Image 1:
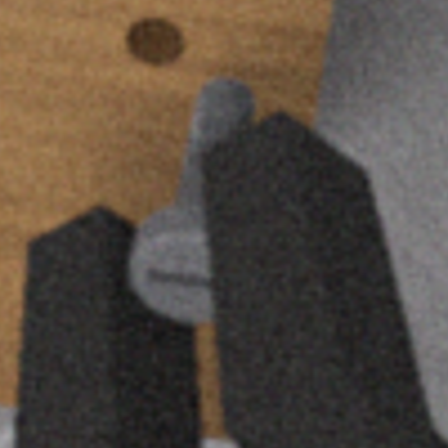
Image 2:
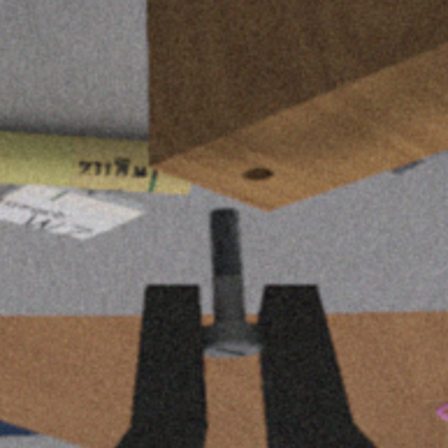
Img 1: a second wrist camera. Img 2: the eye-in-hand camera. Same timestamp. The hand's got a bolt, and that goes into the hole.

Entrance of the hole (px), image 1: (155, 42)
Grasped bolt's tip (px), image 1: (227, 98)
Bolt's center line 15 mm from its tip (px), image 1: (196, 252)
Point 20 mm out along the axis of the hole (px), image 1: (109, 234)
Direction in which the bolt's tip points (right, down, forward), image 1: [0.23, -0.60, 0.77]
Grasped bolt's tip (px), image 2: (224, 212)
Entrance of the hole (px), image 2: (257, 174)
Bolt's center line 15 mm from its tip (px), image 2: (230, 330)
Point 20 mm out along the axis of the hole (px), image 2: (265, 324)
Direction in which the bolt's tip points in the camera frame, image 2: [-0.01, -0.93, 0.36]
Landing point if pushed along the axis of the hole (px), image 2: (221, 164)
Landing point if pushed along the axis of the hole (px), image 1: (237, 41)
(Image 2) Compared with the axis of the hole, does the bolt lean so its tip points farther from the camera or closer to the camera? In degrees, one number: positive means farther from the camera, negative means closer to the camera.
0
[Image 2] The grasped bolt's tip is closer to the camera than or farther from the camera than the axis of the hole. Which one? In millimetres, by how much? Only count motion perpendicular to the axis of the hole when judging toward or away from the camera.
Closer, 3.7 mm
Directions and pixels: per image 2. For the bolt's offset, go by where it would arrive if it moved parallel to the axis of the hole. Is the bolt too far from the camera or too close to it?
Too close to the camera, by 3.7 mm.
